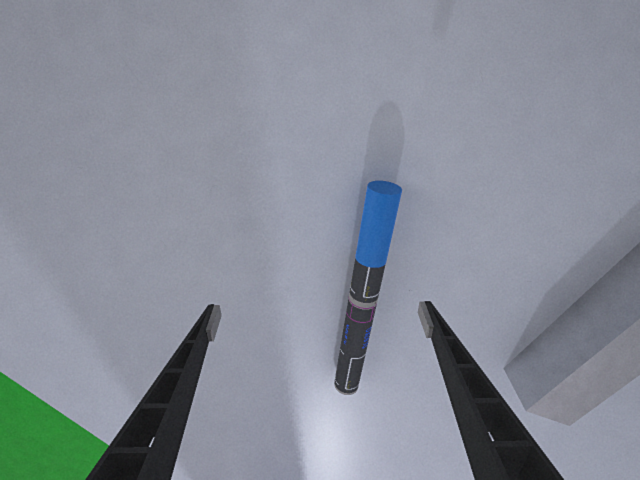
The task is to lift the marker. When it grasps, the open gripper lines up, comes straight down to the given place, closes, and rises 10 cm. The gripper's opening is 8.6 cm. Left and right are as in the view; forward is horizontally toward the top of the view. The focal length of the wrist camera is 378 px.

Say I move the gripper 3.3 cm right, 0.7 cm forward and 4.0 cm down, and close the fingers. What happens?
It's held firmly, and lifts cleanly.

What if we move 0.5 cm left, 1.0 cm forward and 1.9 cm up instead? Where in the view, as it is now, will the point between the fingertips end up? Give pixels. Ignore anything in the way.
[307, 322]
